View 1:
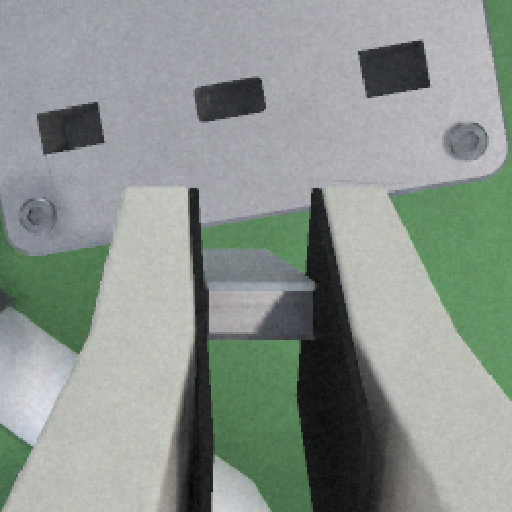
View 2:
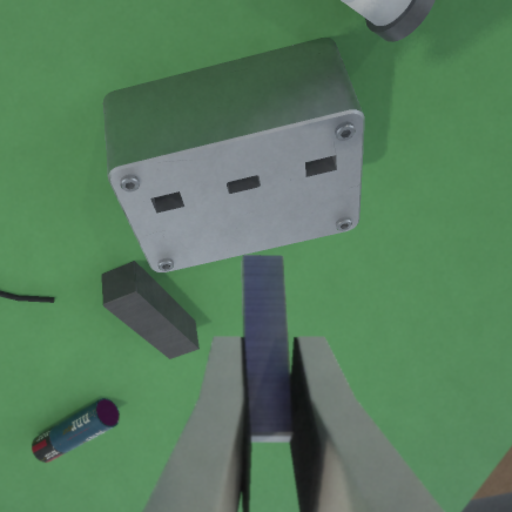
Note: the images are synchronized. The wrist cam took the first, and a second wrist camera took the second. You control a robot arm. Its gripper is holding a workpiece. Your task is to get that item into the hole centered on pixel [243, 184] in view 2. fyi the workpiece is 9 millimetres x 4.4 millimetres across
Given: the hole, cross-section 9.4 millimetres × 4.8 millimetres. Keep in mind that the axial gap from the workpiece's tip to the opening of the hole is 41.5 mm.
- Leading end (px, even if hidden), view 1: (227, 269)
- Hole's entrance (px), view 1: (229, 99)
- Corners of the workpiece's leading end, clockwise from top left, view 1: (190, 254), (265, 254), (264, 285), (190, 285)
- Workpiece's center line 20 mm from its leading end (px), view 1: (241, 286)
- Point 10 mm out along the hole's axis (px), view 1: (223, 96)
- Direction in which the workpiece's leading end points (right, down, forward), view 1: [0.00, -0.03, 1.00]
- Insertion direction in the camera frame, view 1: [0.15, -0.04, 0.99]
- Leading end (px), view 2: (262, 259)
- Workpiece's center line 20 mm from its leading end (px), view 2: (265, 339)
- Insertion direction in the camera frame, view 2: [-0.14, -0.86, 0.49]
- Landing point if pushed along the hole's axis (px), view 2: (233, 129)
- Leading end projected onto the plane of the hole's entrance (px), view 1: (253, 243)
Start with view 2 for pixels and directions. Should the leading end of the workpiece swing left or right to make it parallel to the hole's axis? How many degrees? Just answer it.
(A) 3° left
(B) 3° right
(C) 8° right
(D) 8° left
D
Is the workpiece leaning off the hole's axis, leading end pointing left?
No
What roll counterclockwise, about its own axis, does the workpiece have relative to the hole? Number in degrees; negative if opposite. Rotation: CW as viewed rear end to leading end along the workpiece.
-10
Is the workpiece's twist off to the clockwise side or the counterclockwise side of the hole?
clockwise
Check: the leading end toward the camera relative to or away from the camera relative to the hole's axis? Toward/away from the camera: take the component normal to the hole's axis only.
Toward
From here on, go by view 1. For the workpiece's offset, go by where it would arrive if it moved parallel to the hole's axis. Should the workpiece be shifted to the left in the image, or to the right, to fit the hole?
It should be shifted to the left.
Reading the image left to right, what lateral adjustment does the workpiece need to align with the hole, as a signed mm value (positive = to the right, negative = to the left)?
-3.3 mm
